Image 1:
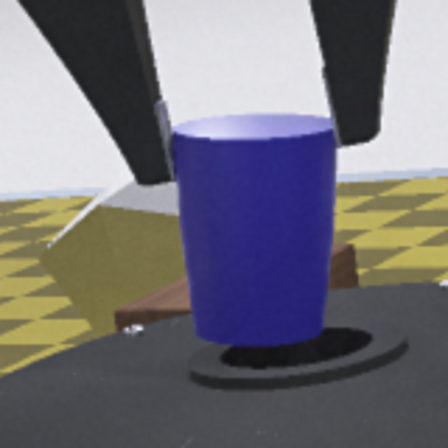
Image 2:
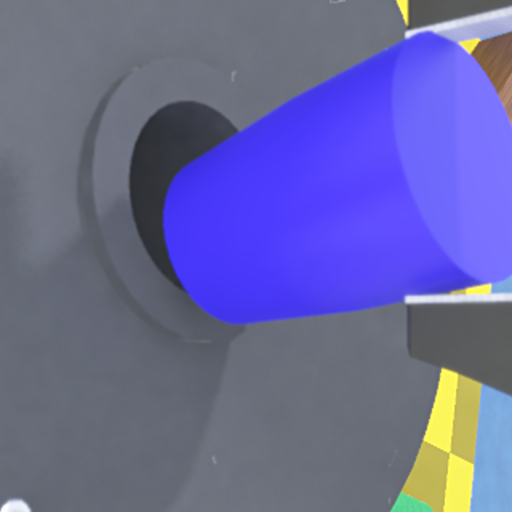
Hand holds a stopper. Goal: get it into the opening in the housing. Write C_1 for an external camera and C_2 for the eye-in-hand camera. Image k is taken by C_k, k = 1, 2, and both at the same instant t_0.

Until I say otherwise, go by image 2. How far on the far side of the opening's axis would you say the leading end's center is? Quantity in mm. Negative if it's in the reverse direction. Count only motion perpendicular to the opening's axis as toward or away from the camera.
-1.6
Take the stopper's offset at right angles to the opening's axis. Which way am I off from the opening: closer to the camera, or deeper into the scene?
Closer to the camera.
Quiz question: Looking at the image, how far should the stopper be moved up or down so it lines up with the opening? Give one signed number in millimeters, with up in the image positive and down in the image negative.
+7.1 mm
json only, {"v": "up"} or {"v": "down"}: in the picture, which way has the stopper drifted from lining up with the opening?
{"v": "down"}
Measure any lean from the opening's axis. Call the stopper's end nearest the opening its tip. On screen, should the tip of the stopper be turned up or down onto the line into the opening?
up
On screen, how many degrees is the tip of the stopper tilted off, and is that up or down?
7°, down
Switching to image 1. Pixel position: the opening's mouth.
(295, 347)
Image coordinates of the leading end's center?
(258, 330)
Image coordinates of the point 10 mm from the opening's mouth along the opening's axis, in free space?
(289, 300)
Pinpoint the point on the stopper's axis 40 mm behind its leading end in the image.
(255, 136)
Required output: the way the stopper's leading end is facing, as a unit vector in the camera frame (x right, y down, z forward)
[0.05, 0.95, 0.30]
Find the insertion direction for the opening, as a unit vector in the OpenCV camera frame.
[0.16, 0.95, 0.26]
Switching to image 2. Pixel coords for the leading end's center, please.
(226, 241)
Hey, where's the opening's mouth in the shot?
(203, 199)
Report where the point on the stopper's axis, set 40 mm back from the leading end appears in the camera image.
(450, 161)
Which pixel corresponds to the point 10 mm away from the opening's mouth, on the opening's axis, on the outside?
(250, 189)
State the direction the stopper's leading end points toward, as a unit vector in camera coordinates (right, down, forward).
[-0.73, 0.20, 0.65]
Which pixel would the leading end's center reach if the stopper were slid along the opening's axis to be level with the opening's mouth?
(205, 245)
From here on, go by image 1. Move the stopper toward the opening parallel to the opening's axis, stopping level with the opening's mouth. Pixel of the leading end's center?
(261, 350)
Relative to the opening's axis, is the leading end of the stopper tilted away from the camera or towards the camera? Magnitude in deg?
away, 1 degree
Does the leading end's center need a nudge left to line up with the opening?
no
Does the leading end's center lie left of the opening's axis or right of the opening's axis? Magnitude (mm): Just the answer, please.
left, 7.1 mm
